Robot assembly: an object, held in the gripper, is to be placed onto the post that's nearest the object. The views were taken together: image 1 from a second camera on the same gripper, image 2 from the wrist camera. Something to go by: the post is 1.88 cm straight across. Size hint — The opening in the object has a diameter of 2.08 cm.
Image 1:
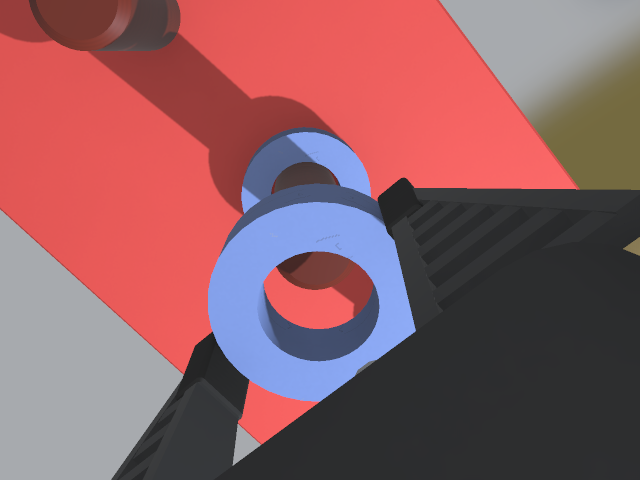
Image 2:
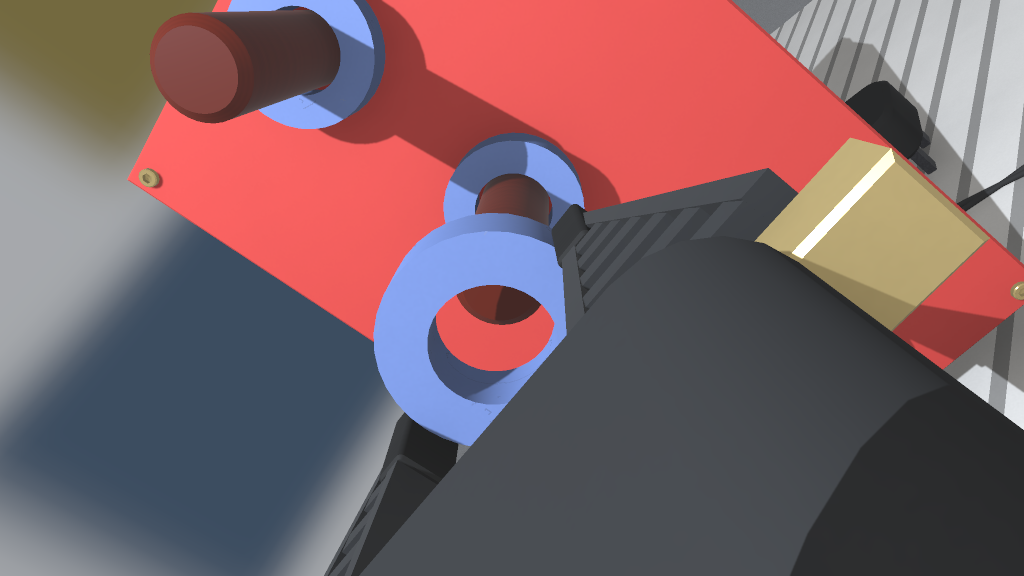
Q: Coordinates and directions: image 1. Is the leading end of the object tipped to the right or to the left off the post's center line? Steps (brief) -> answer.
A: Leading end at (318, 280)
10 mm back along its center line: (318, 303)
If it were straight, that would be at (322, 301)
The difference has a component of 4.1 px to the left
At about 5.79 px/mm, that's 4.1 / 5.79 = 0.7 mm
Its back end leans asin(0.7 / 10) = 4° that way, so its leading end points to the right
So: Right

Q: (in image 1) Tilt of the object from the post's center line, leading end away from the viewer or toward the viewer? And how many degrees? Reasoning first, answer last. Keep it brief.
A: If it were straight, the object would be seen about 22° from end-on
It's seen about 24° from end-on
Its back end leans 24 - 22 = 2° away from the viewer, so its leading end points toward the viewer
So: Toward, 2°

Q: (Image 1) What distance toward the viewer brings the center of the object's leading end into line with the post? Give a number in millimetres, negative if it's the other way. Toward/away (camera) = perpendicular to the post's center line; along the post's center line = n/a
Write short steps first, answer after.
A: Image 1: leading end at (318, 280), post at (316, 252)
Image 2: leading end at (495, 317), post at (499, 286)
Let g be the gap along the axis, d the offset away from image 1's camera, and s the offset to the right in image 1
s ≈ -0.5 mm
In image 1 it looks 5.2 mm out along the axis: 0.32 g + 0.95 d + 0.01 s = 5.2
In image 2 it looks 5.5 mm out along the axis: 0.41 g - 0.79 d + 0.47 s = 5.5
Solving: g = 14.9 mm, d = 0.5 mm
So: 0.5

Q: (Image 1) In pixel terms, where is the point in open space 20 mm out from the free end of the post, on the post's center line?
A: (322, 287)

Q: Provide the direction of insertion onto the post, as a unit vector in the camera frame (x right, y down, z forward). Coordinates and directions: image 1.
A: [-0.06, -0.30, 0.95]

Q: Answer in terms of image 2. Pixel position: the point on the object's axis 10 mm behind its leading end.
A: (493, 342)

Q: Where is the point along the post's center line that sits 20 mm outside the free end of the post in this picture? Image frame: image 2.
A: (491, 334)

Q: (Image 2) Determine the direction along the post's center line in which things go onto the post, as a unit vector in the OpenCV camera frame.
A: [0.06, -0.40, 0.91]

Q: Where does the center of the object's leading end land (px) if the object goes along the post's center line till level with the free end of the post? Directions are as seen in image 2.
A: (501, 284)

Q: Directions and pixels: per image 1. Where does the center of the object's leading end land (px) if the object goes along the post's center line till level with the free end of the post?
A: (314, 254)

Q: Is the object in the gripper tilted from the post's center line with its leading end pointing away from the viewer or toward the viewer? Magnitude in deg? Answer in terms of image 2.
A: Away, 4°

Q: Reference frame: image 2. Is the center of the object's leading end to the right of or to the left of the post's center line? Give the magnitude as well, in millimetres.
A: Right, 0.2 mm
